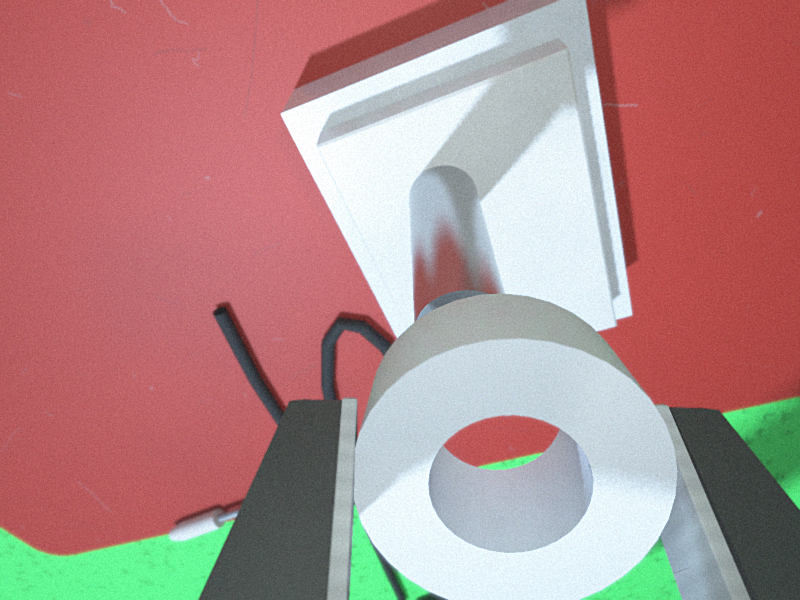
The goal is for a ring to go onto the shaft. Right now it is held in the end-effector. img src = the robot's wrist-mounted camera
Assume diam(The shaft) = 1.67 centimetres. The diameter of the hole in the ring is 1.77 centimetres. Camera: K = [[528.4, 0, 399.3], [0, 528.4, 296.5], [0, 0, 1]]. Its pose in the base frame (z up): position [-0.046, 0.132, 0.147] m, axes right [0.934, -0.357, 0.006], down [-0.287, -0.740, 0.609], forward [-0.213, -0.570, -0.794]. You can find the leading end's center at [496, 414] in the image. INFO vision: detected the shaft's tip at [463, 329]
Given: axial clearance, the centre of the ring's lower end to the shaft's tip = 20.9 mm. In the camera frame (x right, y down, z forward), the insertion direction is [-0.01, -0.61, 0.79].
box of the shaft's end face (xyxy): [414, 290, 512, 364]
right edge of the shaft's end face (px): [512, 321]
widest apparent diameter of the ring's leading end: 258 px
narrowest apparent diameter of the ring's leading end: 225 px
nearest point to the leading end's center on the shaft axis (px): [478, 427]
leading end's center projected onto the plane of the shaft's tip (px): [477, 316]
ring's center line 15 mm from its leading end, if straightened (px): [516, 517]
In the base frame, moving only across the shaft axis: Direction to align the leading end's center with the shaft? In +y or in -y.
-y
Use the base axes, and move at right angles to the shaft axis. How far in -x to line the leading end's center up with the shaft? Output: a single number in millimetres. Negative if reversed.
3.0
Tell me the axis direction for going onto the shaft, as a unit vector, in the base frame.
[0.00, 0.00, -1.00]
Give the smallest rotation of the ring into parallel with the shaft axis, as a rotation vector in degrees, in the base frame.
[20, -2, 0]
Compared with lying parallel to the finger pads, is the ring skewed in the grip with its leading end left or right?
right
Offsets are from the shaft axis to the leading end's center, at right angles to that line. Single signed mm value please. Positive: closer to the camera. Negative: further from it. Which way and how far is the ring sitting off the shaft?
2.3
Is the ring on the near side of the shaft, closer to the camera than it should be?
Yes
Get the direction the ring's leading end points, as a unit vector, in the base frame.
[-0.04, -0.35, -0.94]
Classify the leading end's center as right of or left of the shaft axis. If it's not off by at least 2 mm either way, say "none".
right
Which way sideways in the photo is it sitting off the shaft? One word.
right
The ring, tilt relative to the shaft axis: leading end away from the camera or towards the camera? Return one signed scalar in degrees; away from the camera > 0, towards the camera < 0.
20
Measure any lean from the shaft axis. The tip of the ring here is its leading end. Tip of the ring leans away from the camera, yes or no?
Yes
